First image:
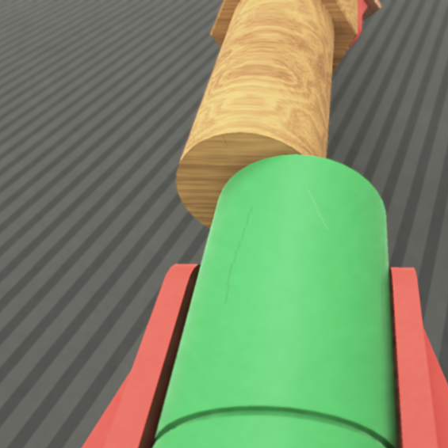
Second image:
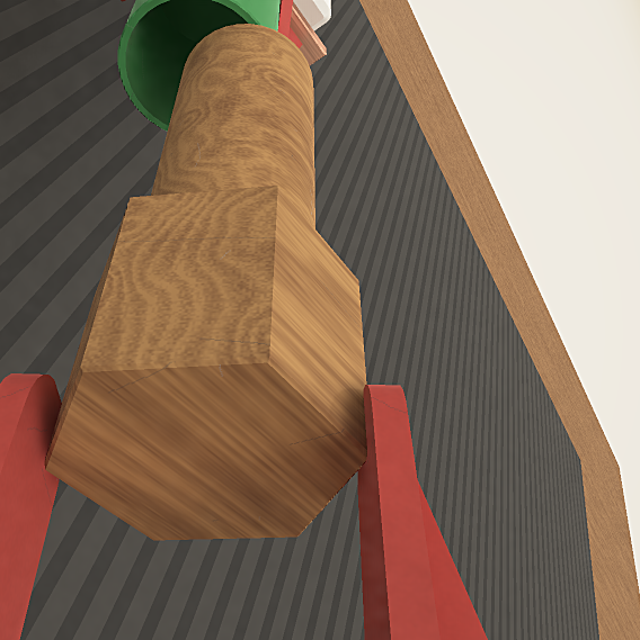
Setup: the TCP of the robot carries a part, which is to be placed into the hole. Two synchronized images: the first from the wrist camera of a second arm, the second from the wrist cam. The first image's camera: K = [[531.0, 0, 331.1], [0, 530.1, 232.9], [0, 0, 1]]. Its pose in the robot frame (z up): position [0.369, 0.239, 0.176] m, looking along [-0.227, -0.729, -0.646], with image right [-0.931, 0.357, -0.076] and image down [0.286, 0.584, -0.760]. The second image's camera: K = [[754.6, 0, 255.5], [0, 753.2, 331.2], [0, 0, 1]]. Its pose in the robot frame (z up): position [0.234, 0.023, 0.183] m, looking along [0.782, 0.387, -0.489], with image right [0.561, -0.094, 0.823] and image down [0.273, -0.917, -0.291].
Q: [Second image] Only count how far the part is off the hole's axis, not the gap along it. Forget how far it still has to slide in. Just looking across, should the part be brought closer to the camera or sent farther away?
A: closer

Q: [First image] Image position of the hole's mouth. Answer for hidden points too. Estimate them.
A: (301, 219)

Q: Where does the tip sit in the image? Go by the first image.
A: (250, 192)

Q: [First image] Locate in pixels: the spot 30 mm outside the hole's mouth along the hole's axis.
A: (310, 137)

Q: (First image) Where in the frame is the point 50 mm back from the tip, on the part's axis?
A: (275, 71)

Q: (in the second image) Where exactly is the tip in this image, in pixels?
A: (247, 89)

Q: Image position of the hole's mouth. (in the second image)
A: (196, 69)

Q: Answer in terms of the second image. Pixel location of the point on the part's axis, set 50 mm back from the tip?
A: (232, 212)

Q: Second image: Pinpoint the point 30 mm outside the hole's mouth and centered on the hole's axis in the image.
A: (180, 134)

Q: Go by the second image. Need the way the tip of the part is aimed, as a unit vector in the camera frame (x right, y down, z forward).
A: [0.05, -0.70, 0.72]

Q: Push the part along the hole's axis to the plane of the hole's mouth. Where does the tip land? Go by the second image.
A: (247, 87)

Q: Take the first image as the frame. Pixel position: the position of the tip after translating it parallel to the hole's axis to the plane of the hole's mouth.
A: (249, 195)
